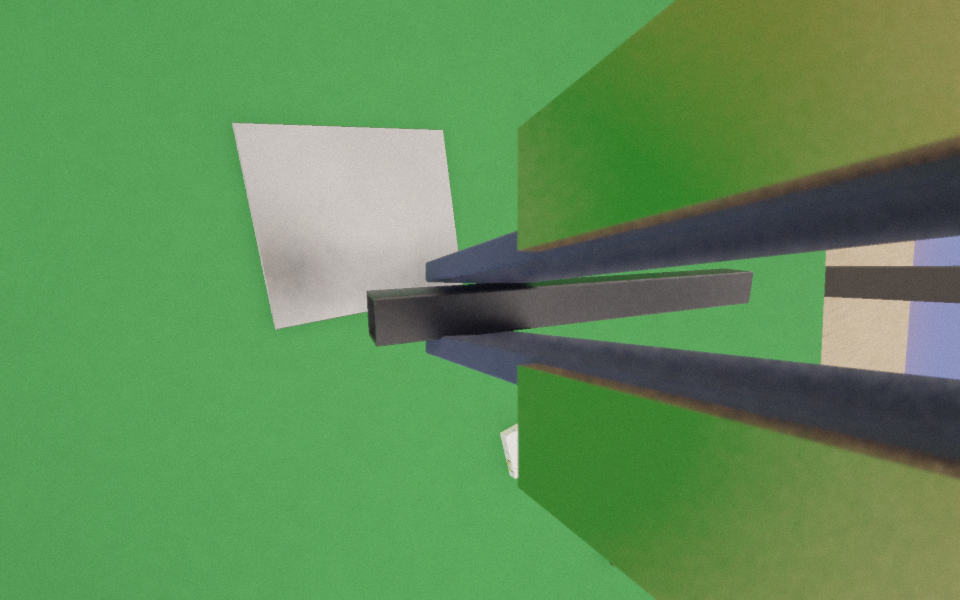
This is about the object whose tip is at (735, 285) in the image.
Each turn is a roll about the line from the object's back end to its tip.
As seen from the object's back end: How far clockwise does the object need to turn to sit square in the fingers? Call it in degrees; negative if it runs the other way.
-11
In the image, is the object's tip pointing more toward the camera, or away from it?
Away
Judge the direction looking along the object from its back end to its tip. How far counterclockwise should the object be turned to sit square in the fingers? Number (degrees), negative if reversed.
11
